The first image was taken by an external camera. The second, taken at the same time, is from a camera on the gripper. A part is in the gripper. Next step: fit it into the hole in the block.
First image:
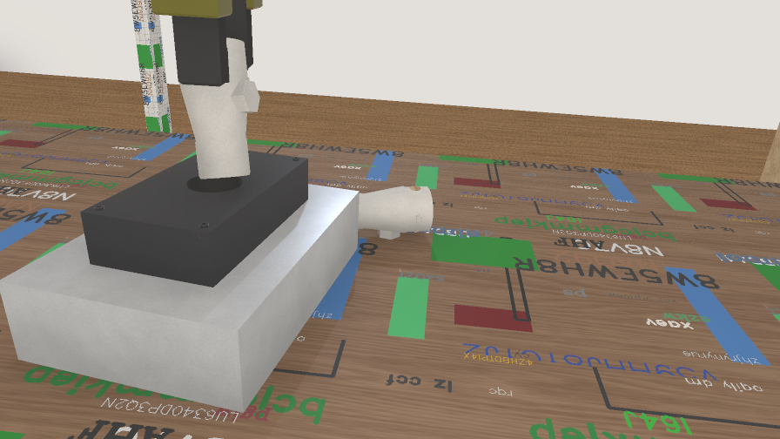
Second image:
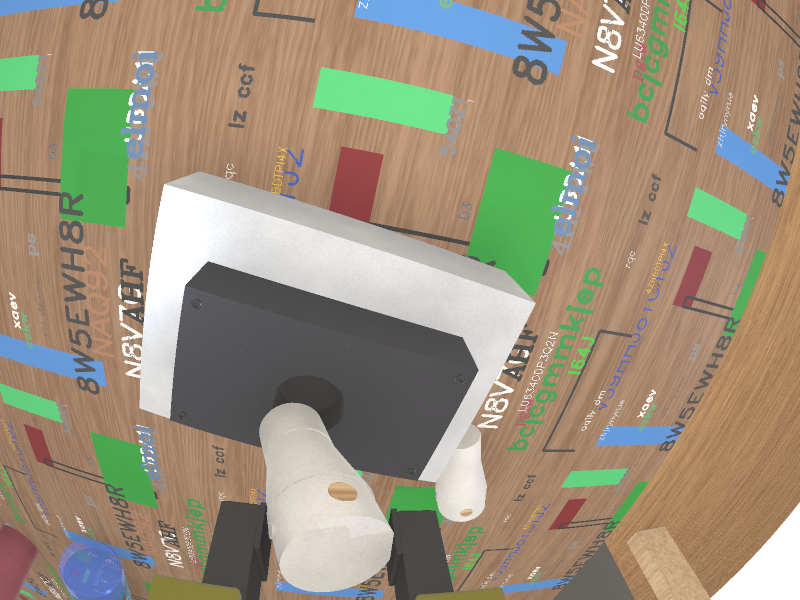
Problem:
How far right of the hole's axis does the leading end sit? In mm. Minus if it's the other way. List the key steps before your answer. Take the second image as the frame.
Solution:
Leading end at (290, 429), hole at (308, 405)
Gap along the axis ≈ 6.0 mm
Pushed straight in, it lands at (292, 419)
Its miss has a component of 14.1 px left
Scale that way ≈ 2.52 px/mm
Offset = 14.1 / 2.52 = 5.6 mm
Answer: -5.6

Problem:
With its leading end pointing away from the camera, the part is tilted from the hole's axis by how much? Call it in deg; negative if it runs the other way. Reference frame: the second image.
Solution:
9

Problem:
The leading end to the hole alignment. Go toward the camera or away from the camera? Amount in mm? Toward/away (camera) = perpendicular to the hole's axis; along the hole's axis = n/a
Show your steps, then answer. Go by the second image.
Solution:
The second image: leading end at (290, 429), hole at (308, 405)
The first image: leading end at (225, 176), hole at (214, 182)
Let g be the gap along the axis, d the offset away from the second image's camera, and s the offset to the right in the second image
s ≈ -5.6 mm
In the second image it looks 10.1 mm out along the axis: 0.62 g + 0.79 d + 0.02 s = 10.1
In the first image it looks 2.7 mm out along the axis: 0.94 g - 0.14 d + 0.31 s = 2.7
Solving: g = 5.9 mm, d = 8.3 mm
Answer: Toward, 8.3 mm

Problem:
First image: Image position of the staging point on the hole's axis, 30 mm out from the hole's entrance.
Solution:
(210, 126)

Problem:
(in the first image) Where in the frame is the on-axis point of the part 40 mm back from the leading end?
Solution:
(216, 97)

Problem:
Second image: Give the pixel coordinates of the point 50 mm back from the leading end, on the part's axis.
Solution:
(323, 518)

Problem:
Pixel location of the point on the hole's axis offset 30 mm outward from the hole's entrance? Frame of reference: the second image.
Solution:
(302, 459)

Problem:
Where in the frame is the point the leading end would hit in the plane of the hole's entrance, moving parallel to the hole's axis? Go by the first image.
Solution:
(226, 187)

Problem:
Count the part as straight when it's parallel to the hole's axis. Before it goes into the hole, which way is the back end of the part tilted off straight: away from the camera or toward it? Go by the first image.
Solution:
The back end is tilted 18° away from the camera.

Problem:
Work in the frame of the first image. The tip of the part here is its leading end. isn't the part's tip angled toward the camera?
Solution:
yes
